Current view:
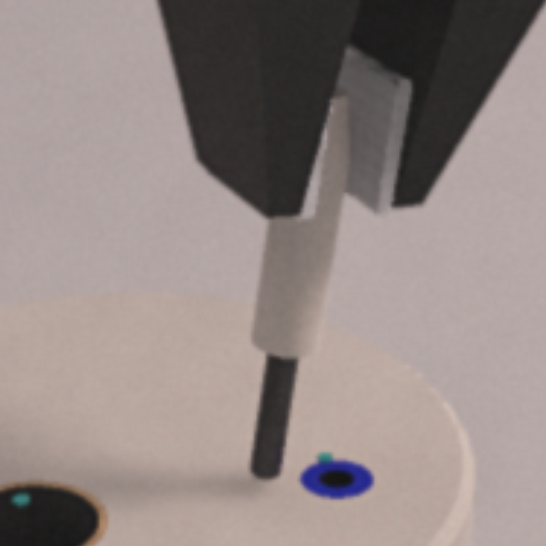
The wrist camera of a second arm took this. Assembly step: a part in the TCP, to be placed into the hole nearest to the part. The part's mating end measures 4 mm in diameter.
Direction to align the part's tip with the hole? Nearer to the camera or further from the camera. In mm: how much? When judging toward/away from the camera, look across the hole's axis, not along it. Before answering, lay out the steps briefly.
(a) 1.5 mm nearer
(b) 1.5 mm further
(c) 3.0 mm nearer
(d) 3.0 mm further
Tip at [264, 474], hole at [336, 479]
Gap along the axis ≈ 1.5 mm
Pushed straight in, it lands at [264, 484]
Its miss has a component of 6.3 px nearer to the camera
Scale that way ≈ 4.25 px/mm
Offset = 6.3 / 4.25 = 1.5 mm
Final answer: b
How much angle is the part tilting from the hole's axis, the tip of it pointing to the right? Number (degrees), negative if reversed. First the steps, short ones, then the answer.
Tip at [264, 474]
30 mm back along its center line: [299, 249]
If it were straight, that would be at [264, 254]
The difference has a component of 35.1 px to the right
At about 8.62 px/mm, that's 35.1 / 8.62 = 4.1 mm
Its upper end leans asin(4.1 / 30) = 8° that way, so its tip points to the left
Final answer: -8
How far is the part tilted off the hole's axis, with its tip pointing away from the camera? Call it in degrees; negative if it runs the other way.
-4
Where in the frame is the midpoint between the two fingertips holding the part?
[307, 190]
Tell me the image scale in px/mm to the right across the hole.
8.1
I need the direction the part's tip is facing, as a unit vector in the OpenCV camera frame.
[-0.11, 0.86, 0.49]
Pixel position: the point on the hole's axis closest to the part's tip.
[337, 469]
